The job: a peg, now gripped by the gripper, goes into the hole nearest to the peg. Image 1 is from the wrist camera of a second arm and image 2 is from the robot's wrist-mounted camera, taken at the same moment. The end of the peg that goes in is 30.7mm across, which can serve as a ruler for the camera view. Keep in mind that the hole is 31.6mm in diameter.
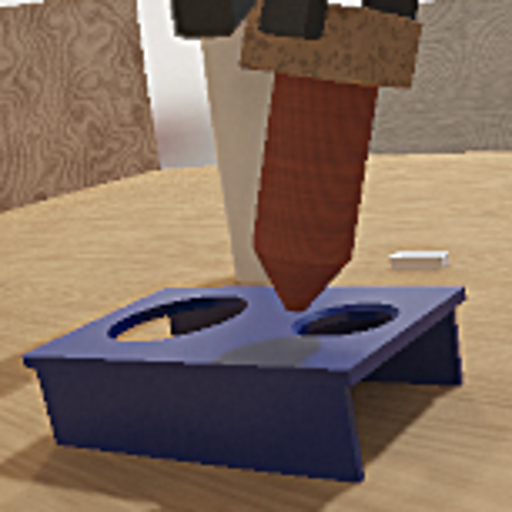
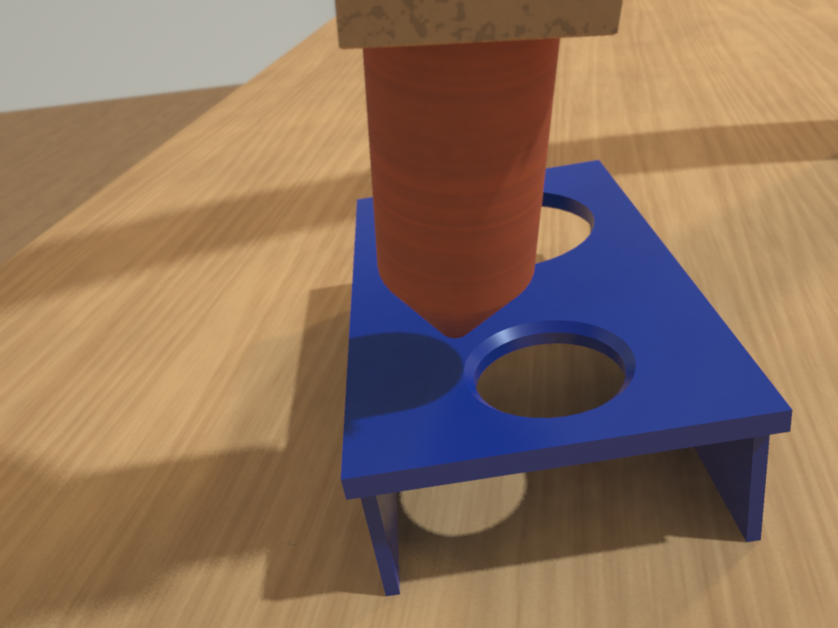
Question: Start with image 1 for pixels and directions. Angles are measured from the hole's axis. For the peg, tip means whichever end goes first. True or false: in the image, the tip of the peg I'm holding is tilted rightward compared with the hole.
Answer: False
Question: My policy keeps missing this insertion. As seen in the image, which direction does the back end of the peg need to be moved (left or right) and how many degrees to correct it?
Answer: Left, 15.5 degrees
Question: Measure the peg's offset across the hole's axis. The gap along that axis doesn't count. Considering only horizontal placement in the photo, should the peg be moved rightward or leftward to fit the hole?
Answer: It should be moved rightward.
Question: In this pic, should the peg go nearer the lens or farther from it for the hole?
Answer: Farther
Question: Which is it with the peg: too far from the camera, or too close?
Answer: Too close to the camera, 11.6 mm.
